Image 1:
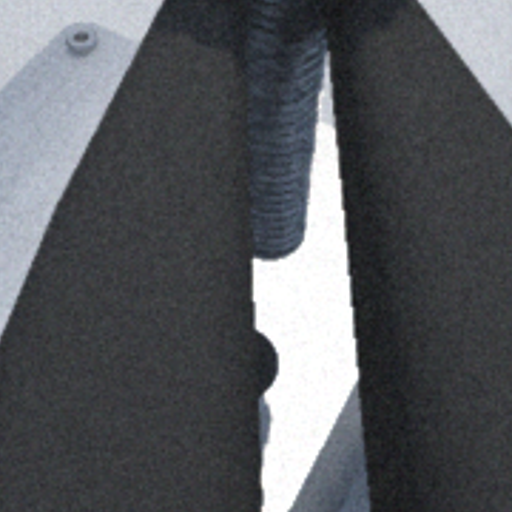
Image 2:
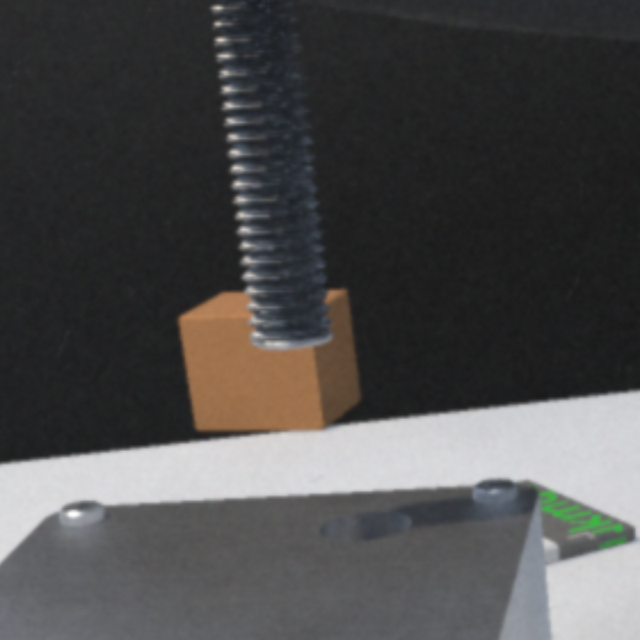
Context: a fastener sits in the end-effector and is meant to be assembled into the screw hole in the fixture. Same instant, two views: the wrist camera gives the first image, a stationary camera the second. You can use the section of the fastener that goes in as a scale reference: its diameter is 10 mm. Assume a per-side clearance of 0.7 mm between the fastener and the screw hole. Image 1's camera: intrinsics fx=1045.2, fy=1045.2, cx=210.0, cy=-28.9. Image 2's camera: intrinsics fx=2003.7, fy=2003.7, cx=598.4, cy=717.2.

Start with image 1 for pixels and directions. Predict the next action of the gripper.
Move the fastener 3.2 mm left and 5.2 mm closer to the camera. Then push it straight in.

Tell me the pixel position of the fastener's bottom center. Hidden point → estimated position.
(267, 229)

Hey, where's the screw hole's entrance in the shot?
(238, 362)

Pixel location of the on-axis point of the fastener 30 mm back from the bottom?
(278, 67)

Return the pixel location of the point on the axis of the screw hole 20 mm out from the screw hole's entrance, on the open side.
(239, 279)

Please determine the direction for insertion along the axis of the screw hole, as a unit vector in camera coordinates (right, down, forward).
[0.01, 0.75, 0.66]

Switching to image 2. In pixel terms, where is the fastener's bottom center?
(292, 341)

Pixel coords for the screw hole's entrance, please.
(365, 526)

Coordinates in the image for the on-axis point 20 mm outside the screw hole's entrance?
(345, 366)

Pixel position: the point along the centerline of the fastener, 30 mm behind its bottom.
(262, 77)

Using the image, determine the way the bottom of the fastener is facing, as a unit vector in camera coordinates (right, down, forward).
[0.05, 0.92, 0.38]

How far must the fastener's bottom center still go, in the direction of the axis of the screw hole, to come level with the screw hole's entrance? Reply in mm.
23.3 mm

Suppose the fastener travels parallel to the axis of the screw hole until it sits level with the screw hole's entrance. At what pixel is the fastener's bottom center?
(317, 527)

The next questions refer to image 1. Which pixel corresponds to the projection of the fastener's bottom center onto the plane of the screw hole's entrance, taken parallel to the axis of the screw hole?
(262, 328)
